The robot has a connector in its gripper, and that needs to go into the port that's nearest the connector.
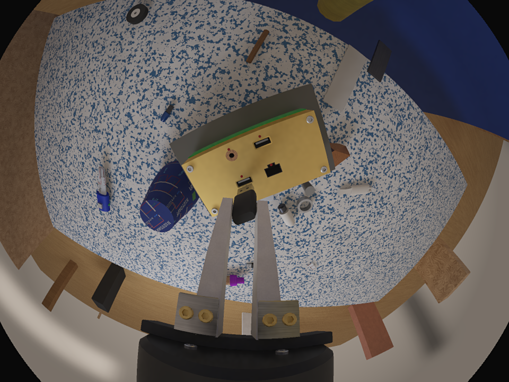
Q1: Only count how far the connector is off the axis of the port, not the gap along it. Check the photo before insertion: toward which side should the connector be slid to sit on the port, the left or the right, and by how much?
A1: The left, 1.3 mm

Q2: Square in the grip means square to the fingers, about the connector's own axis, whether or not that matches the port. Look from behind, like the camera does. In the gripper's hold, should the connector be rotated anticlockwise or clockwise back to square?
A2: It should be rotated clockwise by 30.6 degrees.

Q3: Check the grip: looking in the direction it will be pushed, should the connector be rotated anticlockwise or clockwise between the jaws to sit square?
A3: It should be rotated clockwise between the jaws.

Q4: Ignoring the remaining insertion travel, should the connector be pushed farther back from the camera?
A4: No.

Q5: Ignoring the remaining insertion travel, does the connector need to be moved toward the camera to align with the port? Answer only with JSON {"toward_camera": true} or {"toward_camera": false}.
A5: {"toward_camera": true}
